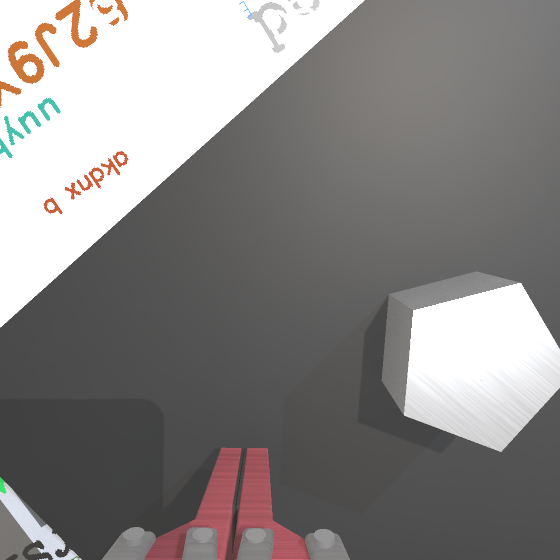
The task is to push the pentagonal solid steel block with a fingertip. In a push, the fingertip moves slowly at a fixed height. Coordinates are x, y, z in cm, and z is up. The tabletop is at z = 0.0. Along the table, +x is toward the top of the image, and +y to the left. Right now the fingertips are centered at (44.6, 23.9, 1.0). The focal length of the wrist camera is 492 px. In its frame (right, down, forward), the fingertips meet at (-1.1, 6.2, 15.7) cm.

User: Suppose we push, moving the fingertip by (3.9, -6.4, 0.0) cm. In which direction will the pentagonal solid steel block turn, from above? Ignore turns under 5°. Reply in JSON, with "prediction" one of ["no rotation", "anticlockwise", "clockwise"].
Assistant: {"prediction": "no rotation"}

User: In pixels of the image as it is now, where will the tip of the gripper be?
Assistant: (450, 355)

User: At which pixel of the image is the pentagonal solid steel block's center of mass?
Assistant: (462, 353)

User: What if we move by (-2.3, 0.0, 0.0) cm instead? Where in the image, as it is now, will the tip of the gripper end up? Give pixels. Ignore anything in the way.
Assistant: (244, 542)

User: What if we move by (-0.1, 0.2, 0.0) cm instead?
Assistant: (239, 477)
